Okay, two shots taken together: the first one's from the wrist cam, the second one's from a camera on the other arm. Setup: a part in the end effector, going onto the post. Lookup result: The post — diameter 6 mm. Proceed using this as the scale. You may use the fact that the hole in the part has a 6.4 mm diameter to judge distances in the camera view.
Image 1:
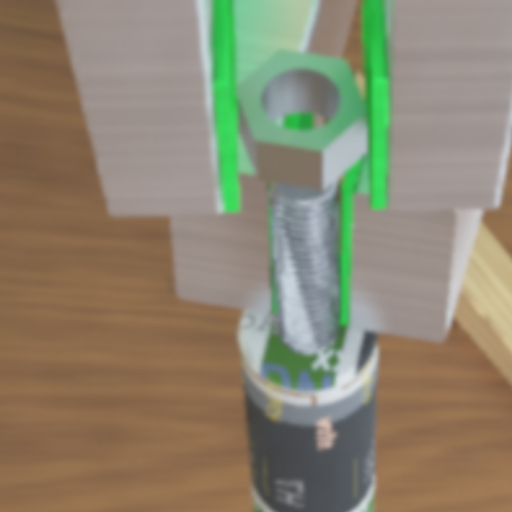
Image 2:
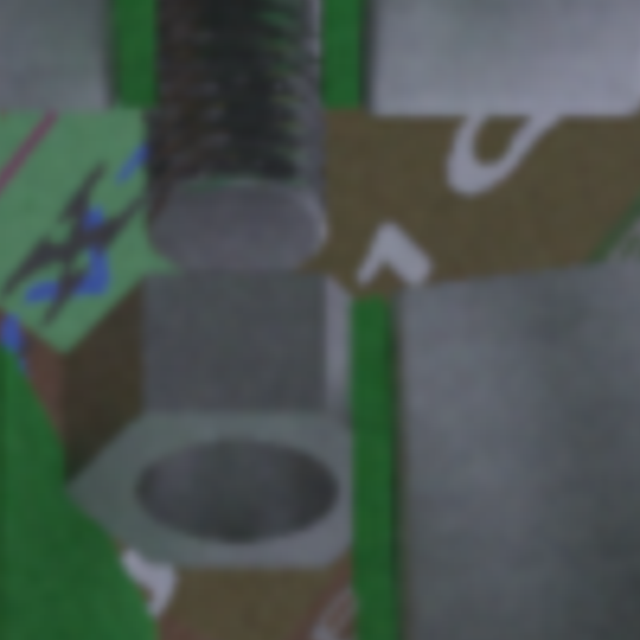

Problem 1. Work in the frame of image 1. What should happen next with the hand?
It's lined up and straight, so slide it straight on.
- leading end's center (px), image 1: (302, 142)
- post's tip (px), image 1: (303, 175)
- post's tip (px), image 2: (235, 234)
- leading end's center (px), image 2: (236, 349)
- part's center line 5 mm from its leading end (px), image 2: (237, 489)
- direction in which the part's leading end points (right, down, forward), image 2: [-0.02, -0.96, 0.29]
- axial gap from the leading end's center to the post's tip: 4.2 mm
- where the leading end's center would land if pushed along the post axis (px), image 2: (235, 234)
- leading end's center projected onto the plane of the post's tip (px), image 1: (303, 175)
